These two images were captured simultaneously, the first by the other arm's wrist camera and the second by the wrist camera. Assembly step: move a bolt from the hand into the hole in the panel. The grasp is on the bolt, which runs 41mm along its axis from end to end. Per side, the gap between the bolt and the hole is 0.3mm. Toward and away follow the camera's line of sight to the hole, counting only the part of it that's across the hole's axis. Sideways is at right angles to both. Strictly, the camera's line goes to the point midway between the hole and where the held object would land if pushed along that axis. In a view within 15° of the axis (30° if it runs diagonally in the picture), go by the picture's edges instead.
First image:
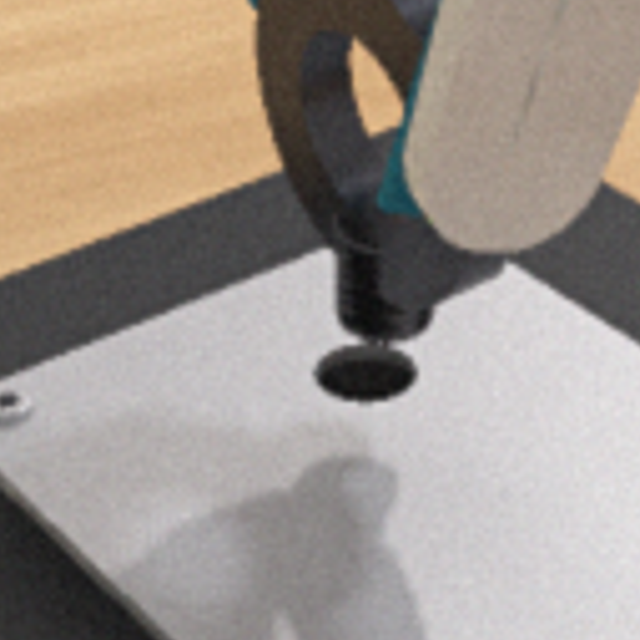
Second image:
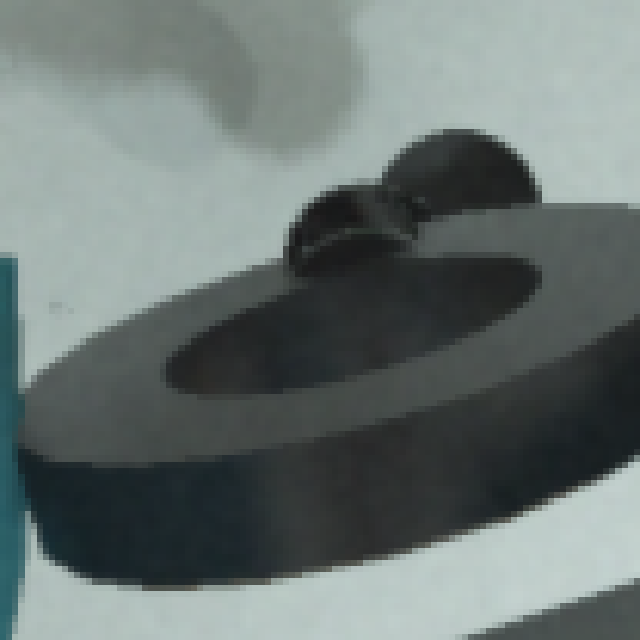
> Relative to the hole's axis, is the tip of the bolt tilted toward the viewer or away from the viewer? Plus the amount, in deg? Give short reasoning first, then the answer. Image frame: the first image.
If it were straight, the bolt would be seen about 57° from end-on
It's seen about 51° from end-on
Its back end leans 57 - 51 = 6° toward the viewer, so its tip points away from the viewer
So: away, 6 degrees
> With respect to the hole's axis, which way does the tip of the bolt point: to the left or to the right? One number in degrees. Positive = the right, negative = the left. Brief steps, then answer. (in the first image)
Tip at x=385, y=314
30 mm back along its center line: x=383, y=54
If it were straight, that would be at x=378, y=37
The difference has a component of 4.2 px to the right
At about 10.86 px/mm, that's 4.2 / 10.86 = 0.4 mm
Its back end leans asin(0.4 / 30) = 1° that way, so its tip points to the left
So: -1
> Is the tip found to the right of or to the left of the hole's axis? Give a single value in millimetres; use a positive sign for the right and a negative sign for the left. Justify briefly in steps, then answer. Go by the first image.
Tip at x=385, y=314, hole at x=365, y=372
Gap along the axis ≈ 11.0 mm
Pushed straight in, it lands at x=387, y=408
Its miss has a component of 21.0 px to the right
Scale that way ≈ 9.91 px/mm
Offset = 21.0 / 9.91 = 2.1 mm
So: 2.1
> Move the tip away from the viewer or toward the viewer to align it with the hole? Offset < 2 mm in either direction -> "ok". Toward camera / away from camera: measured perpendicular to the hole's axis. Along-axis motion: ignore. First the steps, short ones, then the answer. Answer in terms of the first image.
The first image: tip at x=385, y=314, hole at x=365, y=372
The second image: tip at x=366, y=264, hole at x=457, y=215
Let g be the gap along the axis, d the offset away from the first image's camera, and s the offset to the right in the first image
s ≈ 2.1 mm
In the first image it looks 5.6 mm out along the axis: 0.83 g + 0.56 d = 5.6
In the second image it looks -5.8 mm across the axis (right is positive): 0.68 d - 0.74 s = -5.8
Solving: g = 11.0 mm, d = -6.2 mm
So: away
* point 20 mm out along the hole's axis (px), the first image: x=360, y=201
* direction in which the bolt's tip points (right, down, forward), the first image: [0.04, 0.85, 0.52]
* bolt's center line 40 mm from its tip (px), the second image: x=368, y=491
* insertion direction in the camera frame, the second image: [-0.10, -0.04, 0.99]
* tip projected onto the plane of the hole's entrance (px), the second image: x=347, y=215
